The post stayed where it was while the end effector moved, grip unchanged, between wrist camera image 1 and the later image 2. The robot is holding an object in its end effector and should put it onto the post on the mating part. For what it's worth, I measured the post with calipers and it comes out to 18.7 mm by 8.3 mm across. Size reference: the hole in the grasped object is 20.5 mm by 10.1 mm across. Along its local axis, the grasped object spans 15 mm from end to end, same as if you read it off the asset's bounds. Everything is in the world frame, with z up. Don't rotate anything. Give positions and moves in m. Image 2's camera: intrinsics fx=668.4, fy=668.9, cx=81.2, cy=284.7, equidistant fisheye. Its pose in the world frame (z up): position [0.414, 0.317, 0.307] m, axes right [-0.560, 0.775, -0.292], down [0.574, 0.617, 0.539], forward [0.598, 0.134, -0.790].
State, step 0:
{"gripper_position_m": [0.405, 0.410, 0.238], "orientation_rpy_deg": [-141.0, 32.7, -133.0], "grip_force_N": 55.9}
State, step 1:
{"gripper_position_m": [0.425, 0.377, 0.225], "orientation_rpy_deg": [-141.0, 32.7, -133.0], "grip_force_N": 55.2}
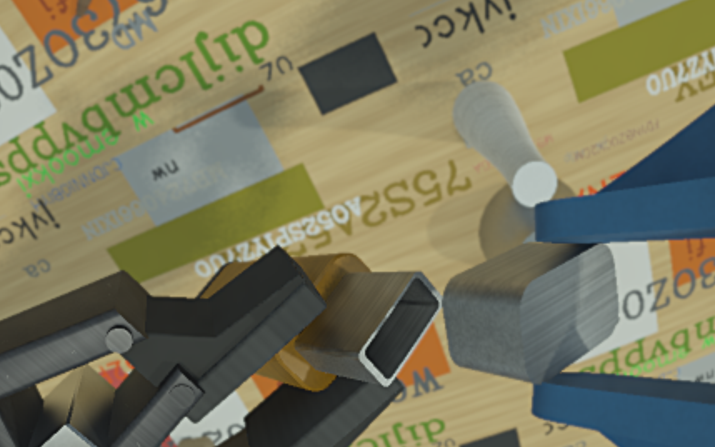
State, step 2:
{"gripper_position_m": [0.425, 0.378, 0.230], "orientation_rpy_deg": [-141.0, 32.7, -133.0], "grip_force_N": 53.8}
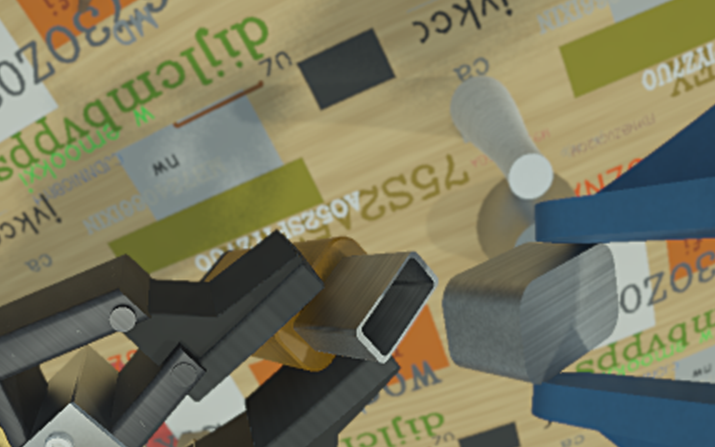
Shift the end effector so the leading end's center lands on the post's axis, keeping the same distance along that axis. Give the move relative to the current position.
[0.003, -0.004, 0.003]
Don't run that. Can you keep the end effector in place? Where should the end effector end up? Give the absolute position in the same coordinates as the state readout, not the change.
[0.425, 0.378, 0.230]
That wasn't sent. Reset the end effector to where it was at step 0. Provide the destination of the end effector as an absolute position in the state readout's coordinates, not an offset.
[0.405, 0.410, 0.238]
